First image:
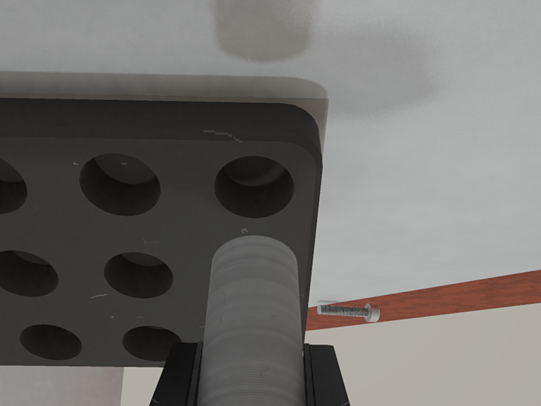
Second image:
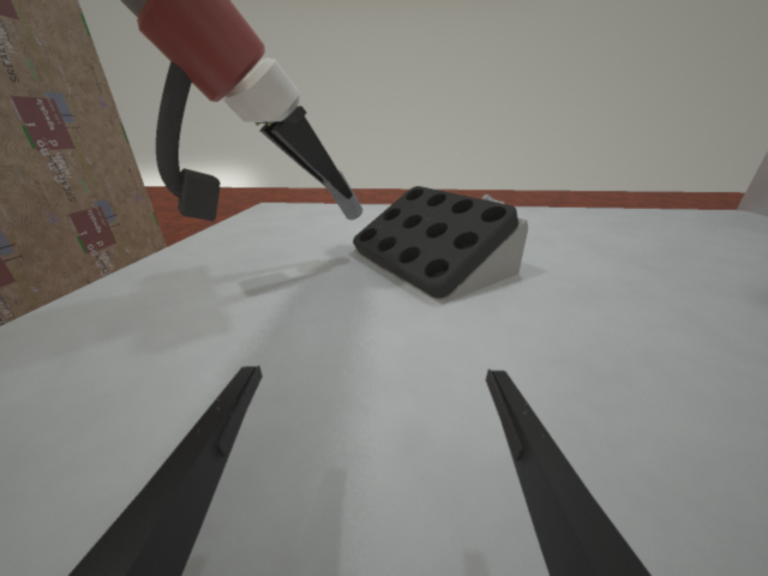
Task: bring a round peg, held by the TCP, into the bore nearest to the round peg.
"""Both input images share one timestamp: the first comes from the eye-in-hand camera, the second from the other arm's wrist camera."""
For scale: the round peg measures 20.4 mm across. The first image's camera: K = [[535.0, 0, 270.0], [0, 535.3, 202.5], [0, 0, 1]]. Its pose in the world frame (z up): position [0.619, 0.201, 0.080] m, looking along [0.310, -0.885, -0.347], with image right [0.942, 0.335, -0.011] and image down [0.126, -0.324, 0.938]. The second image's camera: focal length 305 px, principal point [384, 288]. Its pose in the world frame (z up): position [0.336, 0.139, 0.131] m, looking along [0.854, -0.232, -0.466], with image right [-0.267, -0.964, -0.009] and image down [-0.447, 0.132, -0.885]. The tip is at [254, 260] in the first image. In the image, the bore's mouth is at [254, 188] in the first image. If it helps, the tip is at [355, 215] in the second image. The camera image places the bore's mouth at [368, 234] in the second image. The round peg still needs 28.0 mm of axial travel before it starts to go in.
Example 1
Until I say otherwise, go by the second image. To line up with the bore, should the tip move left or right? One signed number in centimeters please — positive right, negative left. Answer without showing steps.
+0.1
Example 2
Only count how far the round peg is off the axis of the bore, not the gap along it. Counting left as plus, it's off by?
1 mm
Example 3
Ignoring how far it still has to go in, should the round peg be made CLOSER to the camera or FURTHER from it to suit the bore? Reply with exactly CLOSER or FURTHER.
CLOSER
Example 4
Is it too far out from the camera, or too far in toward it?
Too far out from the camera, 1 mm.
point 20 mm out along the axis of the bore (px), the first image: [252, 238]
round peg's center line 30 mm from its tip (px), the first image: [252, 370]
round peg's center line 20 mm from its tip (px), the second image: [346, 199]
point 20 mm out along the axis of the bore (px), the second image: [359, 220]
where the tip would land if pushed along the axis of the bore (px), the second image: [367, 234]
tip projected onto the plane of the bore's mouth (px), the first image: [257, 187]
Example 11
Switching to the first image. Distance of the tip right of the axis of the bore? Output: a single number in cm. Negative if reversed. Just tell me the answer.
+0.1
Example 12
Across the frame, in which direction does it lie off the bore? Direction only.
right
